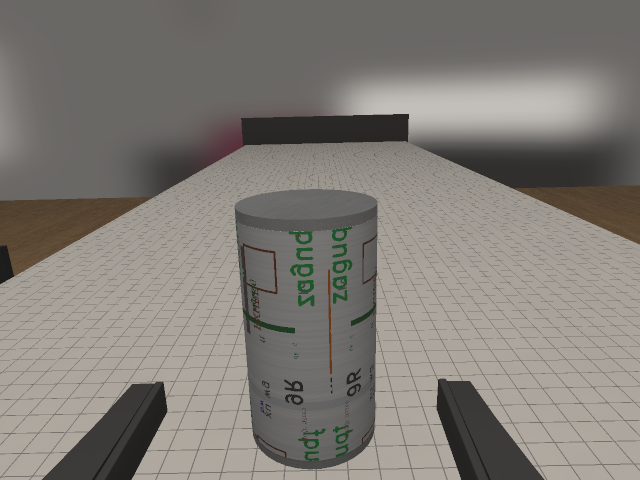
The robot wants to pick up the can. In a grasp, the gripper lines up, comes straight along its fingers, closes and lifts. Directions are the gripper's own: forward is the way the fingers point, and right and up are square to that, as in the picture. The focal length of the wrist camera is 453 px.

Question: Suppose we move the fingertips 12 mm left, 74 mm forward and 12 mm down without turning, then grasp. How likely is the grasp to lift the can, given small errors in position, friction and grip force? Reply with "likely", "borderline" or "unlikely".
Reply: unlikely

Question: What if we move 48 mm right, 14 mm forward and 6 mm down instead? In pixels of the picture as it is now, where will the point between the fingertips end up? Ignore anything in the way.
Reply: [450, 383]

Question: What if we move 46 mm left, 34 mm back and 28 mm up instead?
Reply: [66, 380]

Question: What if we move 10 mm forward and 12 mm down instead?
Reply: [303, 406]

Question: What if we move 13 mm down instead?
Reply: [302, 432]

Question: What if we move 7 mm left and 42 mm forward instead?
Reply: [288, 326]

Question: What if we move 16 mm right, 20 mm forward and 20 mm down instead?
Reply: [352, 408]

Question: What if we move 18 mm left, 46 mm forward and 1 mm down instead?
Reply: [261, 325]
